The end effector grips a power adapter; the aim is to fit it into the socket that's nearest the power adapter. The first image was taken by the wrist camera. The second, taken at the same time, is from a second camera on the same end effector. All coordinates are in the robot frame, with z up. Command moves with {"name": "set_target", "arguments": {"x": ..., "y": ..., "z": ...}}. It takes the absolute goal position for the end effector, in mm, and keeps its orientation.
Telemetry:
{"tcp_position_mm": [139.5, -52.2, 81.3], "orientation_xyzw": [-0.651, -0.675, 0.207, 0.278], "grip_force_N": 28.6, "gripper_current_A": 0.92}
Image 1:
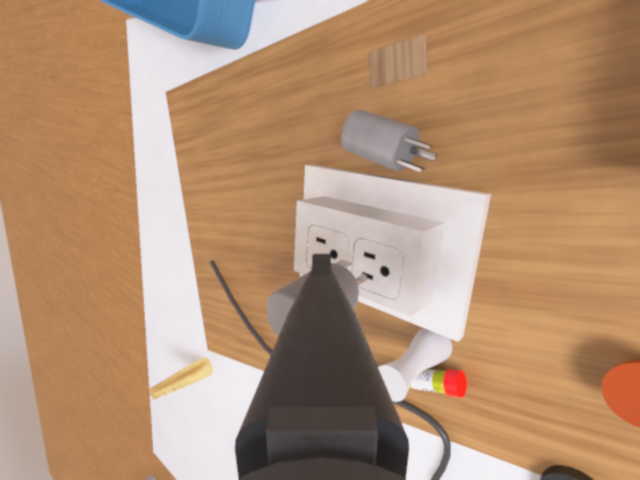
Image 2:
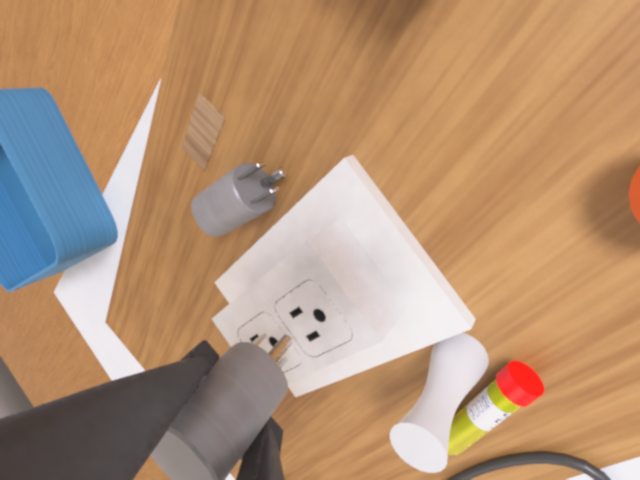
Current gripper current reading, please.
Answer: 0.92 A
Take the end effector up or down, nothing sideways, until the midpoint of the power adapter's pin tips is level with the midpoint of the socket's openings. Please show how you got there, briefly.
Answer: Now at [139.5, -52.2, 81.3]
Move by [0.0, 0.0, -19.9]
x: 139.5 + 0.0 = 139.5
y: -52.2 + 0.0 = -52.2
z: 81.3 - 19.9 = 61.4
Answer: {"name": "set_target", "arguments": {"x": 139.5, "y": -52.2, "z": 61.4}}
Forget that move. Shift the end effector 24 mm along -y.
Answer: {"name": "set_target", "arguments": {"x": 139.5, "y": -76.2, "z": 81.3}}
